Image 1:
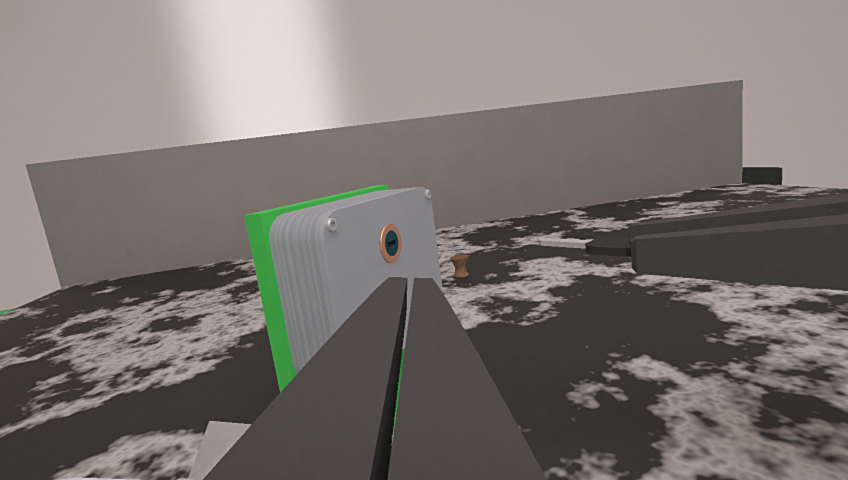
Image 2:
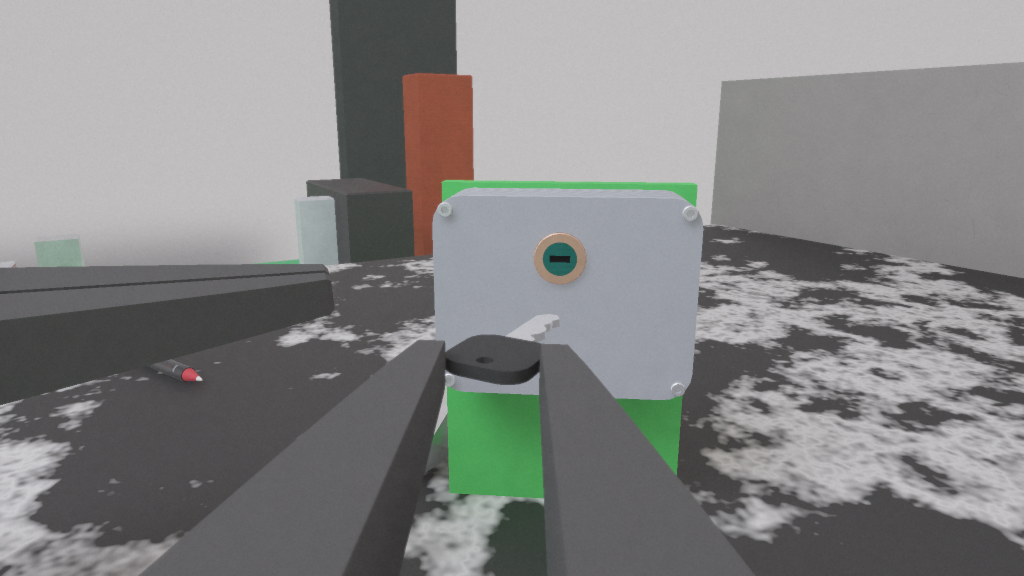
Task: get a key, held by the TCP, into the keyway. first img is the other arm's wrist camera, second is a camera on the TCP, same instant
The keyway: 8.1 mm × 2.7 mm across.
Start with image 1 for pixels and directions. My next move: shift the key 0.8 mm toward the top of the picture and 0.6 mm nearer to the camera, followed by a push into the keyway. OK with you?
Not yet. Tilt the key's tail end 4 deg toward the top of the picture and 19 deg further from the camera, pivoting on its leading end. Then make that move, and push it straight in.

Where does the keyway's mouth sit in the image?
(391, 243)

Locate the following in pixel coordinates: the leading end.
(539, 241)

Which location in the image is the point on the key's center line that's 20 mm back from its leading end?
(582, 243)

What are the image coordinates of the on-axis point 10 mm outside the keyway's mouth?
(408, 242)

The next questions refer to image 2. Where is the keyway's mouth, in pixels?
(559, 259)

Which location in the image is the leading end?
(553, 318)

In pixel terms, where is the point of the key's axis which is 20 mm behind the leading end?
(524, 339)

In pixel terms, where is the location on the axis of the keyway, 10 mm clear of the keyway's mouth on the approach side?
(559, 264)

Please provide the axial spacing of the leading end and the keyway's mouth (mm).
76.7

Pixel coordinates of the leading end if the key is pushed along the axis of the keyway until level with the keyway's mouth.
(560, 261)

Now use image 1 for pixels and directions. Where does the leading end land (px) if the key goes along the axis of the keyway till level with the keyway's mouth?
(392, 244)

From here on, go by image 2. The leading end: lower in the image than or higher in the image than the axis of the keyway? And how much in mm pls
0.9 mm lower

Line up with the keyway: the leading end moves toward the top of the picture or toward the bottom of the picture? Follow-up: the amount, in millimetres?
0.9 mm up
